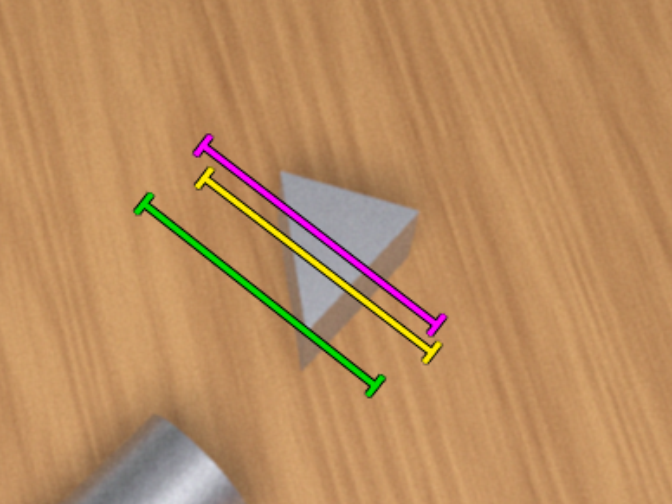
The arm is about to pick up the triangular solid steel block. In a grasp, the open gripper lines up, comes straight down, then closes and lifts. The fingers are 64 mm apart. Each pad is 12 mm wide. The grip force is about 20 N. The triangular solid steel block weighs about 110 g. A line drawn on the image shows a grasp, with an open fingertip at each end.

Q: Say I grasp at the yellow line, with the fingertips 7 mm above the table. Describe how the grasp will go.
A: It's held firmly, and lifts cleanly.
